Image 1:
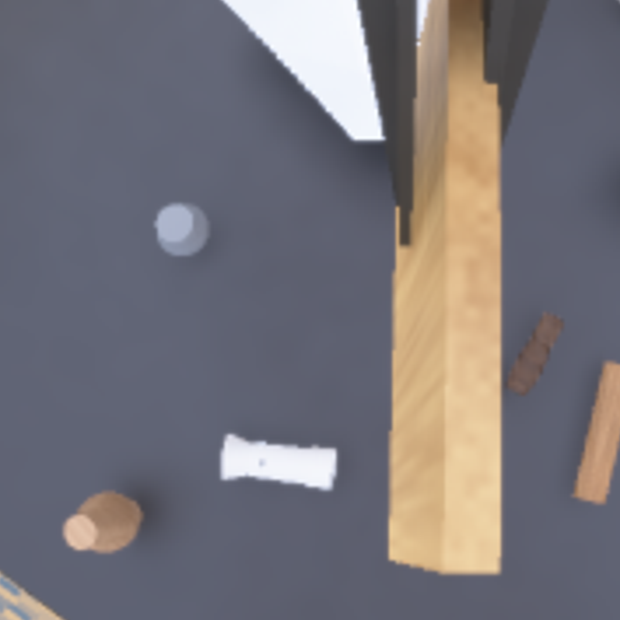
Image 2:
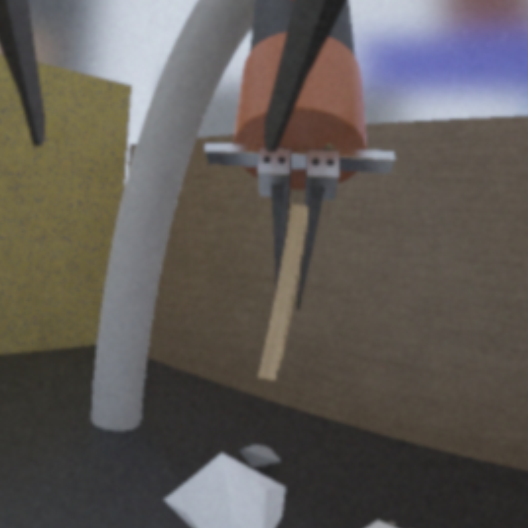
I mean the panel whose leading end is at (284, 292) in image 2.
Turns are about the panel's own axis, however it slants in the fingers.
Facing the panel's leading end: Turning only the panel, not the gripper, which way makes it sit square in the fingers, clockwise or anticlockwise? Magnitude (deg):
anticlockwise, 6 deg
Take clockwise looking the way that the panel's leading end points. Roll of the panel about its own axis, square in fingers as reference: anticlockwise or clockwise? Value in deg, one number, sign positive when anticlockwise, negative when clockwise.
6
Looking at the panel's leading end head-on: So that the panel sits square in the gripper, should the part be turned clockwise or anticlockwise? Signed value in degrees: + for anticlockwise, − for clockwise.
6
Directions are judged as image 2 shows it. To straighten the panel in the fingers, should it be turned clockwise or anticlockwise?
anticlockwise
